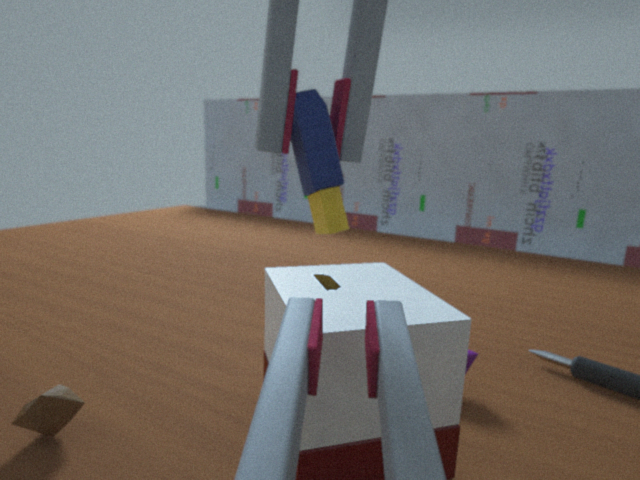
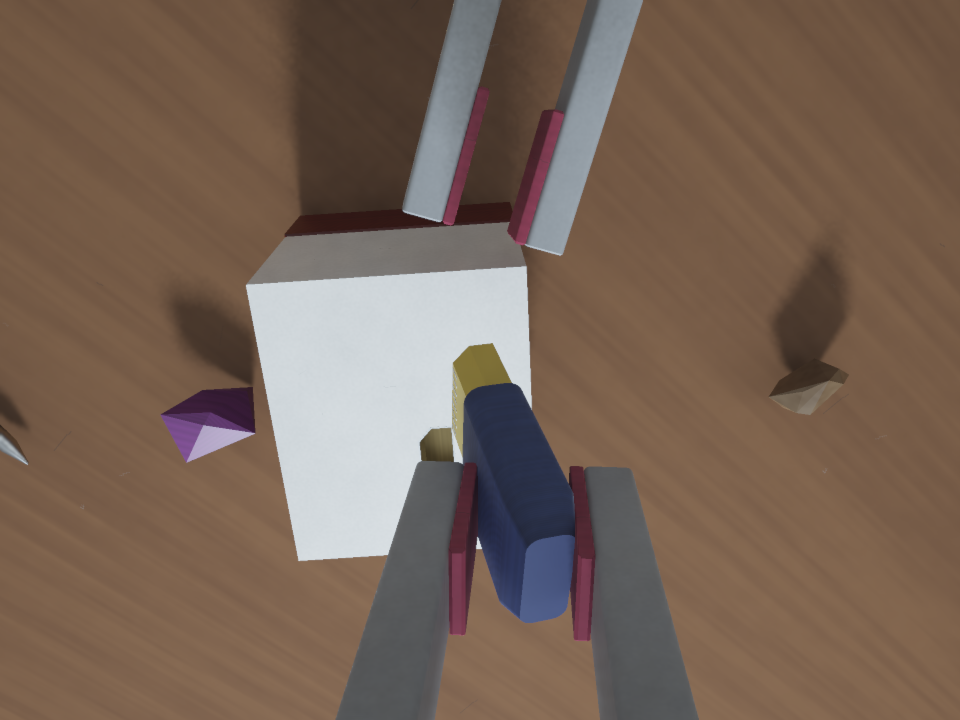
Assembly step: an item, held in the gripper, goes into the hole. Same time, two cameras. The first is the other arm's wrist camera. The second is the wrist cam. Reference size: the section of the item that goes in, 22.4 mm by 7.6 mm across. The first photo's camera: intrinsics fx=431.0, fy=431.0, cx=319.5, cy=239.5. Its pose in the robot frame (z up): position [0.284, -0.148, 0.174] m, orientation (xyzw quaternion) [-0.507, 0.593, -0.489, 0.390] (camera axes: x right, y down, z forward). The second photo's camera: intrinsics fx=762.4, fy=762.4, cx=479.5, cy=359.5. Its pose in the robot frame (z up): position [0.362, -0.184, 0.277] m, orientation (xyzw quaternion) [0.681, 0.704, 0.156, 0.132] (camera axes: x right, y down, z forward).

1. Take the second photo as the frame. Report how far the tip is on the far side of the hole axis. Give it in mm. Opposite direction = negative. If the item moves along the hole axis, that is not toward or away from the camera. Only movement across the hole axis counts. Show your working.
The second photo: tip at (471, 392), hole at (438, 468)
The first photo: tip at (332, 231), hole at (327, 281)
Let g be the gap along the axis, d the offset away from the second photo's camera, and s the offset to the right in the second photo
s ≈ 6.9 mm
In the second photo it looks -14.8 mm out along the axis: 0.52 g + 0.85 d - 0.03 s = -14.8
In the first photo it looks 17.3 mm out along the axis: 0.95 g + 0.3 d - 0.07 s = 17.3
Solving: g = 29.9 mm, d = -35.5 mm
Final answer: -35.5
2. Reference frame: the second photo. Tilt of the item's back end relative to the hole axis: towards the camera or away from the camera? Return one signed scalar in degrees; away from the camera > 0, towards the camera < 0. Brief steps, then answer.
Tip at (471, 392)
30 mm back along its center line: (515, 502)
If it were straight, that would be at (474, 476)
The difference has a component of 30.7 px away from the camera
At about 5.32 px/mm, that's 30.7 / 5.32 = 5.8 mm
Its back end leans asin(5.8 / 30) = 11° that way, so its tip points towards the camera
Final answer: 11
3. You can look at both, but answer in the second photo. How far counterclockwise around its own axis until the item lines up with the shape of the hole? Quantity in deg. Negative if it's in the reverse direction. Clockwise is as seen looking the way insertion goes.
4
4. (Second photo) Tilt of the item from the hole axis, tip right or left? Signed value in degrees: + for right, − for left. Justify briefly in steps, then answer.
Tip at (471, 392)
30 mm back along its center line: (515, 502)
If it were straight, that would be at (474, 476)
The difference has a component of 43.0 px right
At about 6.25 px/mm, that's 43.0 / 6.25 = 6.9 mm
Its back end leans asin(6.9 / 30) = 13° that way, so its tip points left
Final answer: -13
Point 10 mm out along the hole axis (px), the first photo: (328, 259)
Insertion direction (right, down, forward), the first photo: [-0.03, 0.98, 0.22]
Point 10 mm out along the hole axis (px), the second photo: (437, 491)
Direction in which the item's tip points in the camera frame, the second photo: [-0.25, -0.56, 0.79]
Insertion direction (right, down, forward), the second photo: [-0.03, -0.40, 0.92]
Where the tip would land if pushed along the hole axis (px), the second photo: (469, 335)
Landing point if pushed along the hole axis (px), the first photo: (329, 312)
